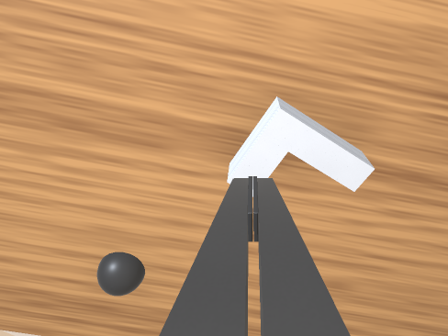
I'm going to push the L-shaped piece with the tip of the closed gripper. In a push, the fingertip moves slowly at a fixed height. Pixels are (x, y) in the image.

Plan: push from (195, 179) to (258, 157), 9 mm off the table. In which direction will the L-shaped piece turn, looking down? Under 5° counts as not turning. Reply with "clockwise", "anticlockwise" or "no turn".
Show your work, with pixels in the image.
In the image, it goes mostly right.
The center of mass is at (294, 148).
The push's line passes through the center of mass.
Pushing right, through the center of mass, slides it with almost no turn.
Answer: no turn
